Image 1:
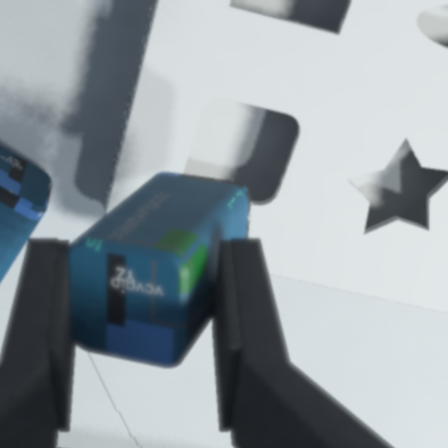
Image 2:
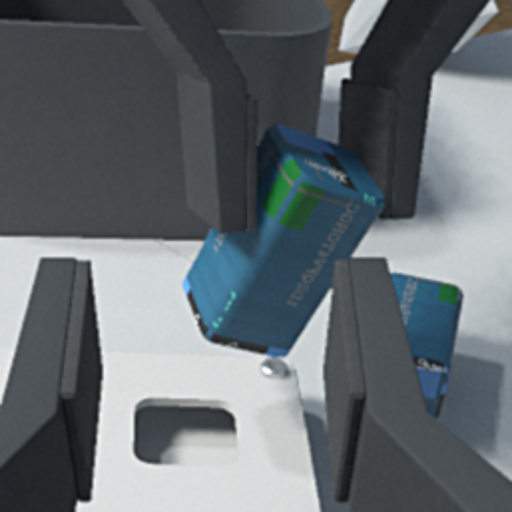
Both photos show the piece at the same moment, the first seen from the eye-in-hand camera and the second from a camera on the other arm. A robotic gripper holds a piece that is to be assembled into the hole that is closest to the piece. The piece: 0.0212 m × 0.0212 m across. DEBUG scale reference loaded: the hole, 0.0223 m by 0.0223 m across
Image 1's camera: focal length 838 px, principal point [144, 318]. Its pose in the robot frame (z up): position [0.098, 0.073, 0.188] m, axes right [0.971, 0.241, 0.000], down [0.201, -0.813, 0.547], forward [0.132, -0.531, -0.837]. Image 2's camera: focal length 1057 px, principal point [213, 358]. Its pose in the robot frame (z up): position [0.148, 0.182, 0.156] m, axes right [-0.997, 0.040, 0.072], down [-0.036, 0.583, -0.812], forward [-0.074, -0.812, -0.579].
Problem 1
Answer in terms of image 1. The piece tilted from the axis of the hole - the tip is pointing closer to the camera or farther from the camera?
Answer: Farther
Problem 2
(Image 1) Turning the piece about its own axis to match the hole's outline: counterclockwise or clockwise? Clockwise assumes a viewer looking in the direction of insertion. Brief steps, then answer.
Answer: Across its tip, its midline runs from [154, 218] to [245, 232]
Matched to the hole, that would run from [156, 207] to [242, 242]
So it's rolled about 14° counterclockwise
Final answer: Clockwise
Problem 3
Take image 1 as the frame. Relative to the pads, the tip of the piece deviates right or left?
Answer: Right
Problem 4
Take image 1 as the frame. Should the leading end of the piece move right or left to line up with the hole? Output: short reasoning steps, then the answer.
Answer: Tip at [198, 225], hole at [240, 153]
Gap along the axis ≈ 22.7 mm
Pushed straight in, it lands at [193, 179]
Its miss has a component of 51.3 px left
Scale that way ≈ 4.52 px/mm
Offset = 51.3 / 4.52 = 11.3 mm
Final answer: Right
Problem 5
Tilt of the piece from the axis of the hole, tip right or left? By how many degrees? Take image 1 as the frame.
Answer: 19 degrees right
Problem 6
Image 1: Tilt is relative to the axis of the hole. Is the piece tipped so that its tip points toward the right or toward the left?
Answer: Its tip points toward the right.
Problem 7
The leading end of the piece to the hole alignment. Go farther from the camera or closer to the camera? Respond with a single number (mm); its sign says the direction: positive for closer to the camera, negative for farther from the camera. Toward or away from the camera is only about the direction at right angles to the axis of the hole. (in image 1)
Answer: 3.7
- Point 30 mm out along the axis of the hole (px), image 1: [256, 214]
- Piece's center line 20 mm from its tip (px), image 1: [165, 261]
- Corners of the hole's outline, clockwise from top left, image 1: [206, 93], [306, 118], [272, 209], [178, 187]
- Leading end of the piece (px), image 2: [232, 321]
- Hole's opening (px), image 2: [186, 430]
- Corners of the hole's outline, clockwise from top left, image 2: [134, 396], [235, 400], [241, 467], [132, 464]
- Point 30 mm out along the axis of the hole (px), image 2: [195, 312]
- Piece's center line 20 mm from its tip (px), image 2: [278, 244]
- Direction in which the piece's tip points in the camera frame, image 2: [-0.44, 0.74, 0.51]
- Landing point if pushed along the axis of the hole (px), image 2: [224, 407]
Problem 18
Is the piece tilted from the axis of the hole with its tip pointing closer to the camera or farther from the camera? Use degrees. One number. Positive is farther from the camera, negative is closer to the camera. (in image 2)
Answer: -2
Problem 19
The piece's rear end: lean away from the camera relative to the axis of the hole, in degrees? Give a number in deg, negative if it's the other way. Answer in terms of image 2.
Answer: 2
